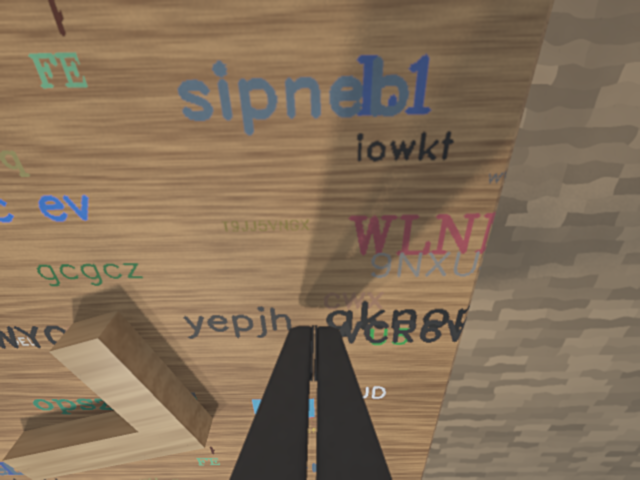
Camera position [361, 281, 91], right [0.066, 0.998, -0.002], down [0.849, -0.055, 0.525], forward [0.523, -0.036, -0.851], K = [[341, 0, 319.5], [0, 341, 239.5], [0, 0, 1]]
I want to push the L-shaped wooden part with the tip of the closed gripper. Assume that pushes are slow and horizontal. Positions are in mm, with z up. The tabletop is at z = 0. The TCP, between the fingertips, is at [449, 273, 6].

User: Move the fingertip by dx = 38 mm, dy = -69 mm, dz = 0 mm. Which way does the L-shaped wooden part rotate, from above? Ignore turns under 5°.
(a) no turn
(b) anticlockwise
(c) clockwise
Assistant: a

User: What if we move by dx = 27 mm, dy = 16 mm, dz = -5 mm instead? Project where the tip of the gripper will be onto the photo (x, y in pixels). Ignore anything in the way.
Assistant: [358, 365]

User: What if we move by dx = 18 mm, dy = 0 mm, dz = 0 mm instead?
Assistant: [318, 362]

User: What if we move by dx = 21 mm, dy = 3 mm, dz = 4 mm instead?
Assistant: [326, 377]

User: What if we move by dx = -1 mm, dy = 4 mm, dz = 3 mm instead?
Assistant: [325, 333]
